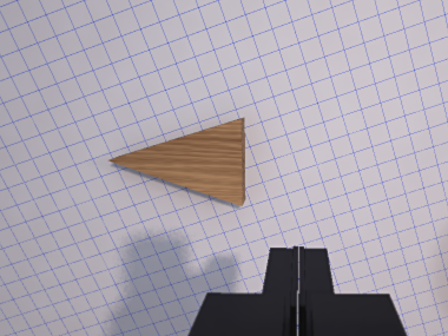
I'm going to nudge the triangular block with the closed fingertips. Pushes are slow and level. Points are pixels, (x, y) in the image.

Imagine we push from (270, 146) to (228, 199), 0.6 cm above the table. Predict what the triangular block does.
It slides, and turns clockwise by about 25° (seen from above).
